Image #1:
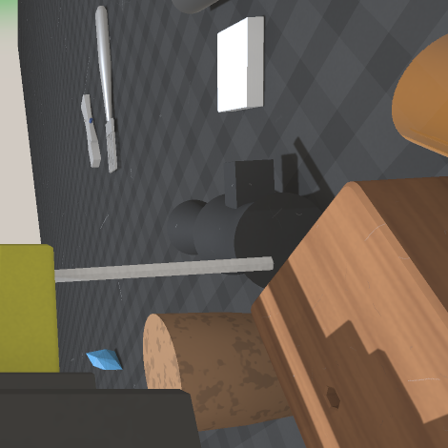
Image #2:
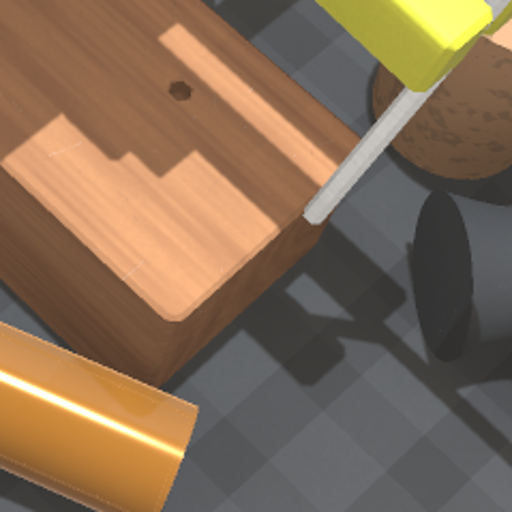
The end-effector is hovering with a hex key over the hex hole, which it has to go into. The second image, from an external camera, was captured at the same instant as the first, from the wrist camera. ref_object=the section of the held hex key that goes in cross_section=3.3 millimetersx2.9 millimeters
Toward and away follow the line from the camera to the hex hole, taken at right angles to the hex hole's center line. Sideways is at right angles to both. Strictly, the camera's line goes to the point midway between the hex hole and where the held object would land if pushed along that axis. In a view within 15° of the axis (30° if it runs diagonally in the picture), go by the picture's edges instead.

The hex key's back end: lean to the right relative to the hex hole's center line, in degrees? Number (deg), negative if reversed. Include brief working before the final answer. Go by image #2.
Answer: Tip at (312,216)
30 mm back along its center line: (396,115)
If it were straight, that would be at (365,118)
The difference has a component of 28.1 px to the right
At about 7.23 px/mm, that's 28.1 / 7.23 = 3.9 mm
Its back end leans asin(3.9 / 30) = 7° that way, so its tip points to the left
Answer: 7
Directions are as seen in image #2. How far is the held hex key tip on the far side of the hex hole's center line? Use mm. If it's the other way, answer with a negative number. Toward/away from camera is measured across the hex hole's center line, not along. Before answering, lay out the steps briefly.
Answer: Image #2: tip at (312,216), hex hole at (180,89)
Image #1: tip at (271,263), hex hole at (331,398)
Let g be the gap along the axis, d the offset away from image #2's camera, and s the offset to the right in image #2
s ≈ 26.4 mm
In image #2 it looks -10.6 mm out along the axis: 0.55 g + 0.83 d - 0.05 s = -10.6
In image #1 it looks 3.5 mm out along the axis: 0.85 g + 0.43 d + 0.31 s = 3.5
Solving: g = 0.2 mm, d = -11.3 mm
Answer: -11.3
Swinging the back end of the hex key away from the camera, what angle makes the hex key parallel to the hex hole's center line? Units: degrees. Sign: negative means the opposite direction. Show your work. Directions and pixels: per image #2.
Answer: Tip at (312,216)
30 mm back along its center line: (396,115)
If it were straight, that would be at (365,118)
The difference has a component of 17.3 px further from the camera
At about 5.7 px/mm, that's 17.3 / 5.7 = 3.0 mm
Its back end leans asin(3.0 / 30) = 6° that way, so its tip points nearer to the camera
Answer: -6
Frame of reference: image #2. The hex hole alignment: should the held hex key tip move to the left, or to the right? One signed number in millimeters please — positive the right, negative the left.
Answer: -26.4
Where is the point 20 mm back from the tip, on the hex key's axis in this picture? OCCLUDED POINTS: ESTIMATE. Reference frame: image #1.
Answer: (178,268)
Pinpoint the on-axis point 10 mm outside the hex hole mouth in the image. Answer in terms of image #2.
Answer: (194,56)
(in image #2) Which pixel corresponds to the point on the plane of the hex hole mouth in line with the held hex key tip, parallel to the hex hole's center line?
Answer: (311,217)
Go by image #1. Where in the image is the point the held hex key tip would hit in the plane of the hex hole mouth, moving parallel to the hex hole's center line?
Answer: (273,263)
